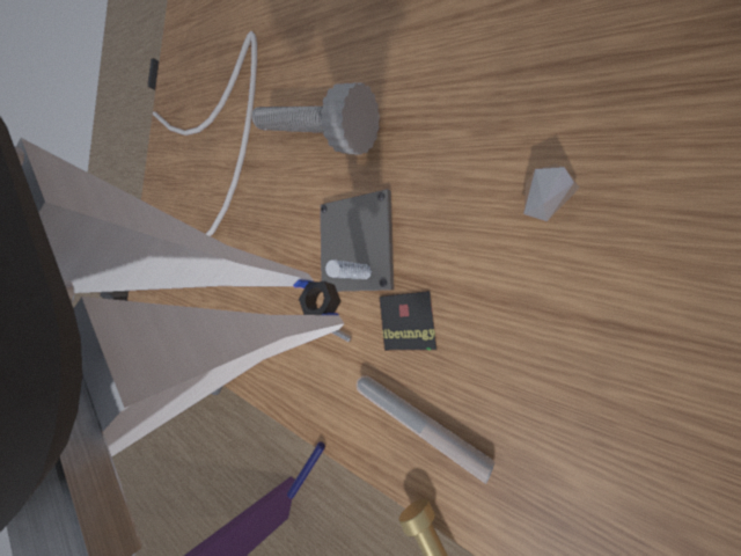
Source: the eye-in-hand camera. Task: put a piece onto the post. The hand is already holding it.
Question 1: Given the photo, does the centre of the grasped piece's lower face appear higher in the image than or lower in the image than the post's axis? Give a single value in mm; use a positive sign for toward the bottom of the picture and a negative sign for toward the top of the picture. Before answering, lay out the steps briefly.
Leading end at (325, 301), post at (332, 268)
Gap along the axis ≈ 27.0 mm
Pushed straight on, it lands at (352, 299)
Its miss has a component of 30.8 px toward the bottom of the picture
Scale that way ≈ 1.51 px/mm
Offset = 30.8 / 1.51 = 20.4 mm
=> 20.4
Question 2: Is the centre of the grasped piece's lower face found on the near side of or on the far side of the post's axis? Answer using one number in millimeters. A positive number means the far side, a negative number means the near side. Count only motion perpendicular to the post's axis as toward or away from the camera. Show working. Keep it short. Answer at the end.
Leading end at (325, 301), post at (332, 268)
Gap along the axis ≈ 27.0 mm
Pushed straight on, it lands at (352, 299)
Its miss has a component of 21.2 px to the near side
Scale that way ≈ 1.22 px/mm
Offset = 21.2 / 1.22 = 17.4 mm
=> -17.4
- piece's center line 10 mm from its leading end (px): (314, 299)
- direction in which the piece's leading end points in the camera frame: [0.47, 0.19, 0.86]
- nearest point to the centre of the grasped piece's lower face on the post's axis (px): (304, 265)
